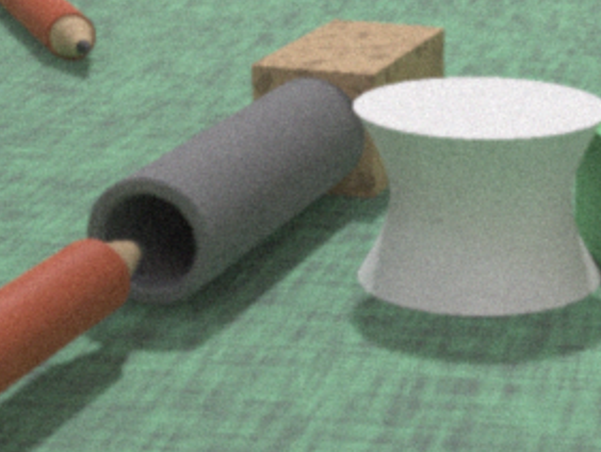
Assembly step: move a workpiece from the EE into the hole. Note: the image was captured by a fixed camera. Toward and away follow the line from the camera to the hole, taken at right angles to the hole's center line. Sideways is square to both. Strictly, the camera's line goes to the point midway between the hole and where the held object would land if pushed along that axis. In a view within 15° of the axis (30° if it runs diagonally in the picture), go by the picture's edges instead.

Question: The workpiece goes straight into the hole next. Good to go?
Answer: Yes. It's lined up and straight, so slide it straight in.
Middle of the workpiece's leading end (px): (141, 244)
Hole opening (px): (148, 242)
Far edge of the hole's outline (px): (112, 267)
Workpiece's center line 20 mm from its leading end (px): (75, 289)
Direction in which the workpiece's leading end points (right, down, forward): [0.19, -0.29, 0.94]
